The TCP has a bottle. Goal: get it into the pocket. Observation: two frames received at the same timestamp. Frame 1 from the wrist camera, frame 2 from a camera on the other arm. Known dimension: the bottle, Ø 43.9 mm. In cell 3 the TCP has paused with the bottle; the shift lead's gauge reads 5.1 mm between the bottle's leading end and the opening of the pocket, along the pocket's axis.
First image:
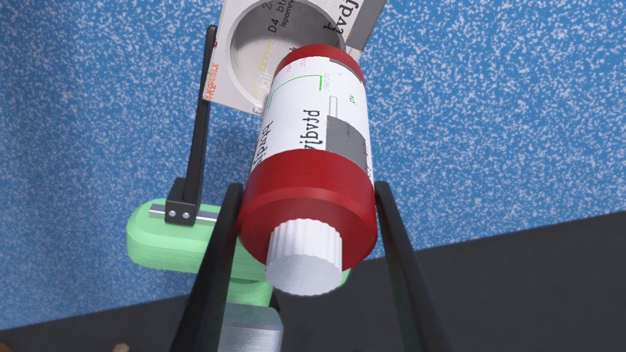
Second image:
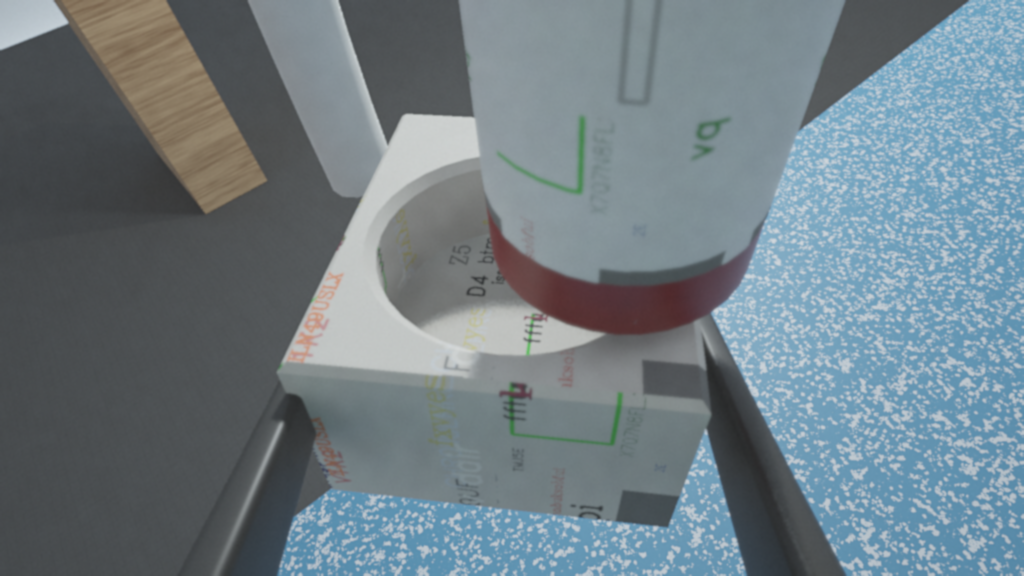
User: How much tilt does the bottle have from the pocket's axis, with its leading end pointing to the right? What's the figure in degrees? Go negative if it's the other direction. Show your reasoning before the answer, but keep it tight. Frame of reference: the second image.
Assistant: Leading end at [617, 237]
30 mm back along its center line: [632, 85]
If it were straight, that would be at [640, 73]
The difference has a component of 8.1 px to the left
At about 7.34 px/mm, that's 8.1 / 7.34 = 1.1 mm
Its tail end leans asin(1.1 / 30) = 2° that way, so its leading end points to the right
So: 2

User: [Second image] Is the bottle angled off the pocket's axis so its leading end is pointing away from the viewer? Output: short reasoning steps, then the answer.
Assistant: If it were straight, the bottle would be seen about 50° from end-on
It's seen about 44° from end-on
Its tail end leans 50 - 44 = 6° toward the viewer, so its leading end points away from the viewer
So: Yes

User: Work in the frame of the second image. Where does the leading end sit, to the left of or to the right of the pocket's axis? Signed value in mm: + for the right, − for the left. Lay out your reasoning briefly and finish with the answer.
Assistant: Leading end at [617, 237], pocket at [516, 237]
Gap along the axis ≈ 5.1 mm
Pushed straight in, it lands at [614, 259]
Its miss has a component of 98.6 px to the right
Scale that way ≈ 5.46 px/mm
Offset = 98.6 / 5.46 = 18.1 mm
So: 18.1

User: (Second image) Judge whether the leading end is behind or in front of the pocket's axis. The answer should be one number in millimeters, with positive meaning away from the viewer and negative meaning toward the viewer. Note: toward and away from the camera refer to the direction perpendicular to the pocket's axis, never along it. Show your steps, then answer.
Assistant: The second image: leading end at [617, 237], pocket at [516, 237]
The first image: leading end at [318, 86], pocket at [286, 60]
Let g be the gap along the axis, d the offset away from the second image's camera, and s the offset to the right in the second image
s ≈ 18.0 mm
In the second image it looks -0.4 mm out along the axis: 0.76 g + 0.64 d - 0.07 s = -0.4
In the first image it looks 9.7 mm out along the axis: 0.38 g - 0.91 d + 0.19 s = 9.7
Solving: g = 5.1 mm, d = -4.8 mm
So: -4.8

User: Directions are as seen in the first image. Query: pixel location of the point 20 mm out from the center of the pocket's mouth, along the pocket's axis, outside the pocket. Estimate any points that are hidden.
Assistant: [284, 79]

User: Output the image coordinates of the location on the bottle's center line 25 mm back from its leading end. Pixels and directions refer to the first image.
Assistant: [316, 116]

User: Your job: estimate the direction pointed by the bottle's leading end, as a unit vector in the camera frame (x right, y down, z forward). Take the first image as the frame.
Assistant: [0.05, -0.69, 0.72]

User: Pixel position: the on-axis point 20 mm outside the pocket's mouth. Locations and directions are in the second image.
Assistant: [515, 144]

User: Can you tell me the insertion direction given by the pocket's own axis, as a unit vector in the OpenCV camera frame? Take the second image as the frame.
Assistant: [0.02, 0.71, 0.71]

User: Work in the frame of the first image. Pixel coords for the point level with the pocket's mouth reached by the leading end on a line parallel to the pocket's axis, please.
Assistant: [318, 81]

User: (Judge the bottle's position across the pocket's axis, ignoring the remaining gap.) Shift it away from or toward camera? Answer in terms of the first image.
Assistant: Toward

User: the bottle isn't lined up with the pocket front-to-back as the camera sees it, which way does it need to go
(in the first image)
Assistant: forward, toward the camera
